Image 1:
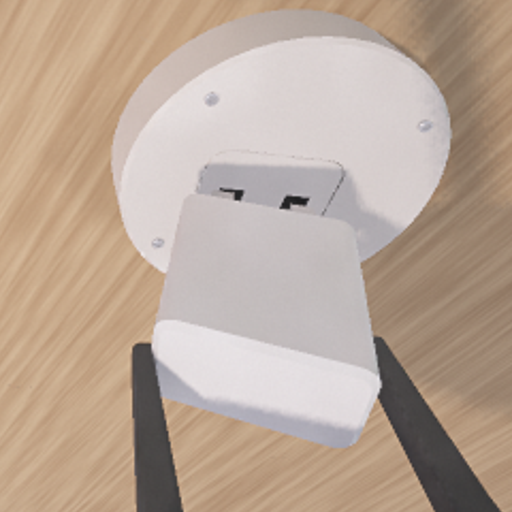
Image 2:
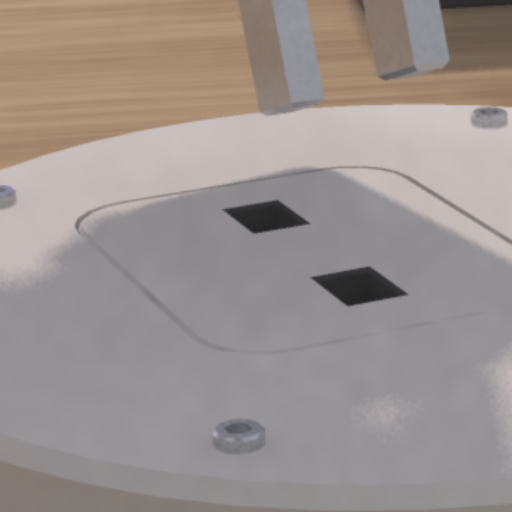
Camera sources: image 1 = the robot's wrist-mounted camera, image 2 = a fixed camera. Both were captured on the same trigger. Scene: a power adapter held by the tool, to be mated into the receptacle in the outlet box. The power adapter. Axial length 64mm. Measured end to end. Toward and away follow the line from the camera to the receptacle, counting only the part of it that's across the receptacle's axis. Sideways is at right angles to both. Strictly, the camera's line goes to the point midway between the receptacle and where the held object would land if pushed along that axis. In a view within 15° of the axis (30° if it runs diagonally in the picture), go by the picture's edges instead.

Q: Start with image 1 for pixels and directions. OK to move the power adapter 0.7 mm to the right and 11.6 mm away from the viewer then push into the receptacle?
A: No. Swing the power adapter's back end 17 degrees to the right and 14 degrees away from the viewer, pivoting on its leading end. Roll it 10 degrees clockwise, as seen from its back end. Then make that move, and guide it straight in.
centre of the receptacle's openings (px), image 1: (262, 200)
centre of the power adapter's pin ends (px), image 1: (261, 203)
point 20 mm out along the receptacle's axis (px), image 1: (286, 245)
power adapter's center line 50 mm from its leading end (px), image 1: (255, 334)
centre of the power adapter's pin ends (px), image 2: (350, 92)
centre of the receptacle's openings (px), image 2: (310, 249)
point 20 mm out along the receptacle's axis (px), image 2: (303, 42)
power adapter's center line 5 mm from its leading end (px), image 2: (341, 41)
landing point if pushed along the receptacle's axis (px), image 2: (354, 211)
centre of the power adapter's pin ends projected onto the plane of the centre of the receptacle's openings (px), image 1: (247, 177)

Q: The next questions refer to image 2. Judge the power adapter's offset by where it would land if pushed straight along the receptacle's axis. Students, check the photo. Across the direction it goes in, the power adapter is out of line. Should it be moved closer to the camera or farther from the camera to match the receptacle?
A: Closer

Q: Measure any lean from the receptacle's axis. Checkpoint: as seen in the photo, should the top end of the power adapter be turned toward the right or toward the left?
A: right

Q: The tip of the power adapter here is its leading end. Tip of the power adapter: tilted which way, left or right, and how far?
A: 9° to the right

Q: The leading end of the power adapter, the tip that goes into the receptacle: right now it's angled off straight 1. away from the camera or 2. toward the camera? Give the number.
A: 2

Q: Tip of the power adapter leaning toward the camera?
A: Yes
